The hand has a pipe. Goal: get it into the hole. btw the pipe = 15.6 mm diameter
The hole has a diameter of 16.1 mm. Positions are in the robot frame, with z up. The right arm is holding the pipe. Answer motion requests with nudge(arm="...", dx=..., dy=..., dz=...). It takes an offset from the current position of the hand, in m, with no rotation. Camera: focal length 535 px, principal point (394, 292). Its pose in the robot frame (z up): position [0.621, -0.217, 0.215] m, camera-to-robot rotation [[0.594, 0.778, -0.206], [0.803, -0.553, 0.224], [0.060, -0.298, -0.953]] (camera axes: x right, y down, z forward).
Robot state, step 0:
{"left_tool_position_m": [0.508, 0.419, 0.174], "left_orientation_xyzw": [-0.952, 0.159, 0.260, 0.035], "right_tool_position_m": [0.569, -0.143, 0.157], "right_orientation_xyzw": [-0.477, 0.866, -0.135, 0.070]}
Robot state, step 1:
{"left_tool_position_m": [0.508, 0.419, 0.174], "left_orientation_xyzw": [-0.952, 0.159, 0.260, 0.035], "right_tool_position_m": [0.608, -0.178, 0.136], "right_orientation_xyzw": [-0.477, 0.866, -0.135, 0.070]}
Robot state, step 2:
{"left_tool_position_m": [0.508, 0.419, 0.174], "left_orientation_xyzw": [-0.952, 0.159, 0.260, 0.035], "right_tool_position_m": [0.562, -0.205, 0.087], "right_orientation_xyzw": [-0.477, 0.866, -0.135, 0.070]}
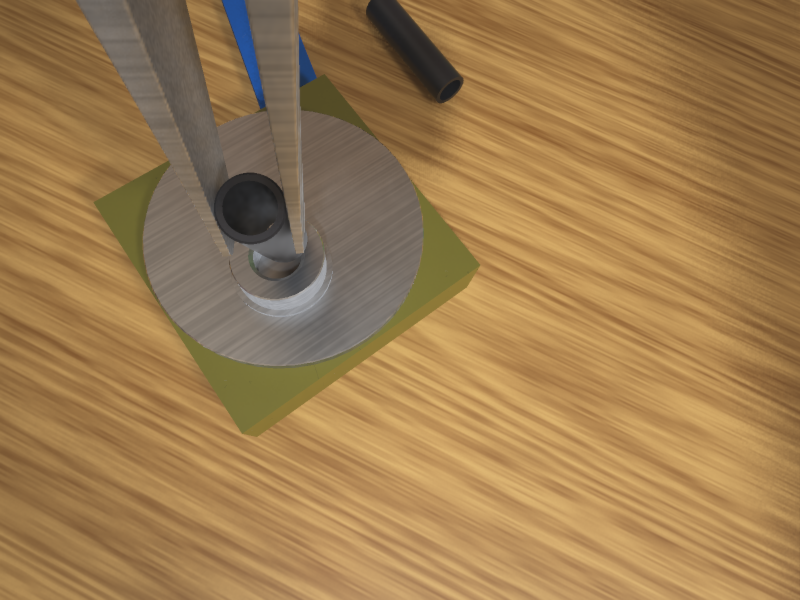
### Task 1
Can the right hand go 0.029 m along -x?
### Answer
nudge(arm="right", dx=-0.029, dy=0.000, dz=0.000)
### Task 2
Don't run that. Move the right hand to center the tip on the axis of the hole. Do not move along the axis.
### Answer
nudge(arm="right", dx=0.001, dy=-0.004, dz=0.000)
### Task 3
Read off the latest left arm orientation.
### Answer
[-0.952, 0.159, 0.260, 0.035]
